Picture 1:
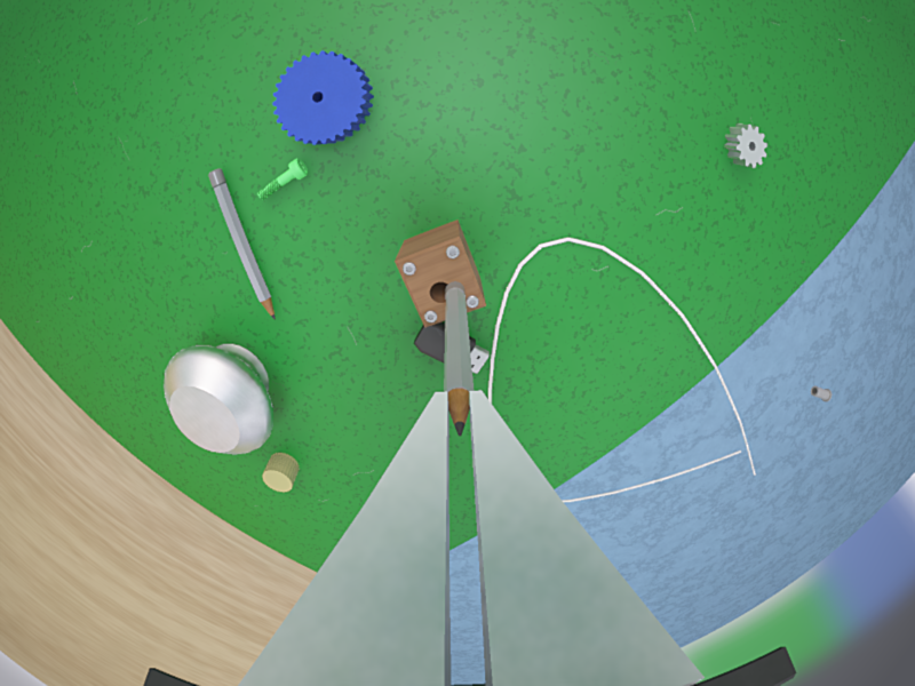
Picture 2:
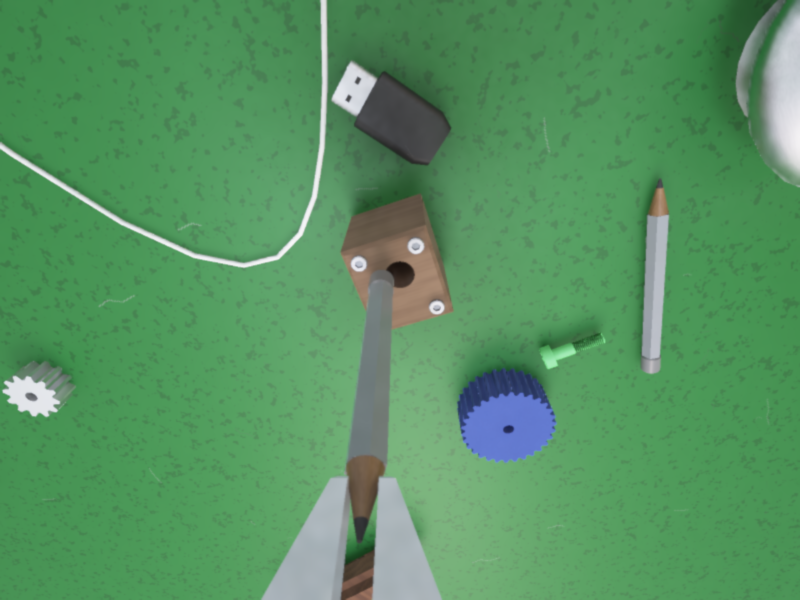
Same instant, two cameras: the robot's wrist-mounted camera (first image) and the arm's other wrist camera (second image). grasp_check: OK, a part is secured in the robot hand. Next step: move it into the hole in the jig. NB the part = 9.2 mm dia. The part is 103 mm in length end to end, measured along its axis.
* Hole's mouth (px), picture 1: (441, 292)
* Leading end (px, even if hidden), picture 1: (455, 289)
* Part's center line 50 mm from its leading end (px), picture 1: (456, 338)
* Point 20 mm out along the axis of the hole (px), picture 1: (440, 309)
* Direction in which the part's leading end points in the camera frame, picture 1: [-0.02, -0.47, 0.88]
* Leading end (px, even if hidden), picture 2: (381, 279)
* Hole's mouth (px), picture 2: (400, 274)
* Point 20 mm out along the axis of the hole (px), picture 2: (399, 300)
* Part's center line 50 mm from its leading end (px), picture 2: (374, 359)
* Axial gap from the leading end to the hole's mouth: 1.1 mm
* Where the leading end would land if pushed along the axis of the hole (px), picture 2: (381, 278)
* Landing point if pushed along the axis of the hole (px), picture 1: (455, 289)
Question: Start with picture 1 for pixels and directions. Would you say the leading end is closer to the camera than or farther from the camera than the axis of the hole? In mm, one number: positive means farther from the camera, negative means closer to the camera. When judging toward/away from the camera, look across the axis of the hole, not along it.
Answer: -1.9
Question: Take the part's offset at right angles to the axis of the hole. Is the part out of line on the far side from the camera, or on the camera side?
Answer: On the camera side, 1.9 mm.
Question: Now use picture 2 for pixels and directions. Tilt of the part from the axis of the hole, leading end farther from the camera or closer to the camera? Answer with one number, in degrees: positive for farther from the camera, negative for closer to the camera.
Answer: 0
